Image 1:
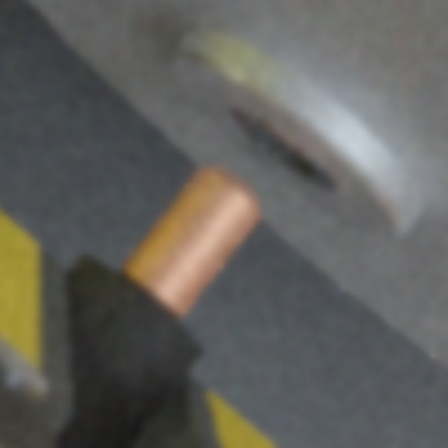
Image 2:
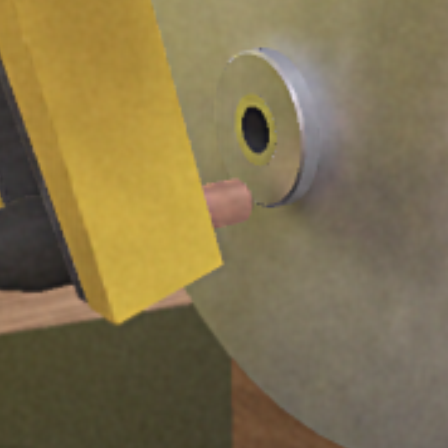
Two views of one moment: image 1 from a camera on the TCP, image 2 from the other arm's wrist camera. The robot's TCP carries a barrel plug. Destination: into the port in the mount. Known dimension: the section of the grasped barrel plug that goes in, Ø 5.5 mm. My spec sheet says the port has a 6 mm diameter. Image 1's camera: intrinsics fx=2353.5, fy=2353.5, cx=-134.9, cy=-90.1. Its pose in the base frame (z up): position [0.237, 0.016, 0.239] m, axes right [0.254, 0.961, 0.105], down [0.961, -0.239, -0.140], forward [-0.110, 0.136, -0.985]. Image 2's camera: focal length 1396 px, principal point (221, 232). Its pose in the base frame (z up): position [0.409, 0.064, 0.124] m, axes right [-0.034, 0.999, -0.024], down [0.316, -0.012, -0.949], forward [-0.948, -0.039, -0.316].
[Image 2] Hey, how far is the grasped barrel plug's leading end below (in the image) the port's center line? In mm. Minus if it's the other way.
8.1
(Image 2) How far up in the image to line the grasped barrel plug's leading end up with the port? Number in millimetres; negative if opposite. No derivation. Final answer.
8.1
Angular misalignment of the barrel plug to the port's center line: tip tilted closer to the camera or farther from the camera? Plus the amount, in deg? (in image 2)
0 degrees
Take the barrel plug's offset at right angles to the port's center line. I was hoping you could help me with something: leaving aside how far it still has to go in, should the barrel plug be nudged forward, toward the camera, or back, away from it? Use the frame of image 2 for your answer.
forward
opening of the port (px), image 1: (282, 148)
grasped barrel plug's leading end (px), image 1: (237, 183)
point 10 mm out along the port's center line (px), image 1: (192, 261)
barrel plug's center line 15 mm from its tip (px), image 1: (106, 347)
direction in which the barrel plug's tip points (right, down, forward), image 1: [0.64, -0.75, 0.17]
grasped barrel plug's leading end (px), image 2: (244, 199)
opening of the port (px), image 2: (255, 129)
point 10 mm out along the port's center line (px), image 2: (186, 142)
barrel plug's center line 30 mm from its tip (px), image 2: (23, 246)
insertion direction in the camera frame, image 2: [0.84, -0.19, 0.51]
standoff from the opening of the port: 2.3 mm
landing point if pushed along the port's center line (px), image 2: (259, 195)
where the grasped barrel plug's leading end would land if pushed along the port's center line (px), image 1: (256, 158)
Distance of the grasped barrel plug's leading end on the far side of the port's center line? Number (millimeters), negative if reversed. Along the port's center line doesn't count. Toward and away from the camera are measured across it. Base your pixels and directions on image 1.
8.4
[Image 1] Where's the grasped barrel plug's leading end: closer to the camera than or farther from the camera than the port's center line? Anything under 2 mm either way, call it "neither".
farther
